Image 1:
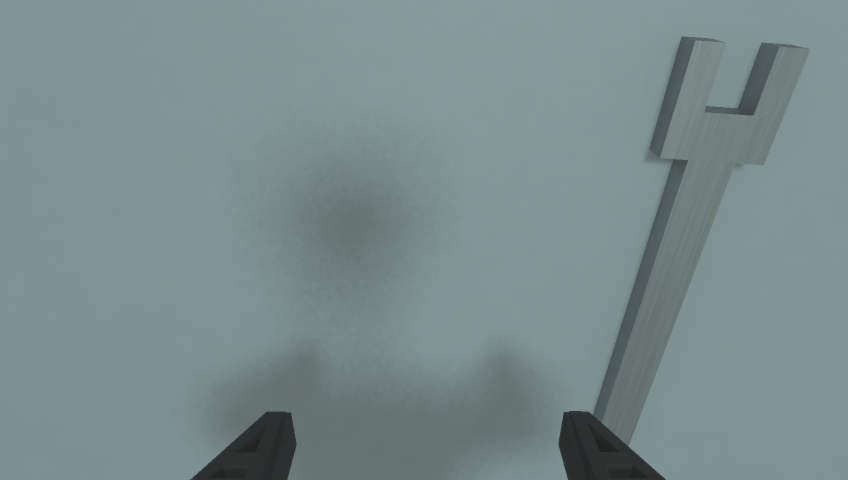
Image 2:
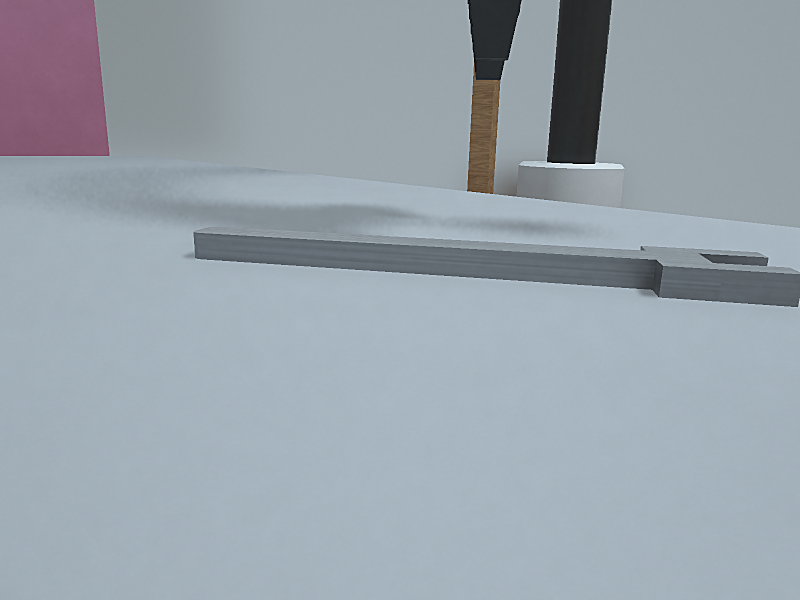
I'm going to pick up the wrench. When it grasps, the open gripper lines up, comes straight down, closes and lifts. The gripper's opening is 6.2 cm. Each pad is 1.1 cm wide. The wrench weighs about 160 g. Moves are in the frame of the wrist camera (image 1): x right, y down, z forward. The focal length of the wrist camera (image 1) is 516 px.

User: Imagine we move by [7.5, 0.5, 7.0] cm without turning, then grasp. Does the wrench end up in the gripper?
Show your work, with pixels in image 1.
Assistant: Open fingertips: [545, 371] and [714, 371]
Their height above the table: 0.4 cm
Way in: clear.
The fingers overlap it by 0.4 cm from their tips.
Width at the pads: 1.4 cm
Once gripped, the pads press on it head-on.
Weight: about 160 g
Center of mass: [662, 280], 4.0 cm horizontally from the middle of where it's gripped
The pads can hold that.
Answer: Yes
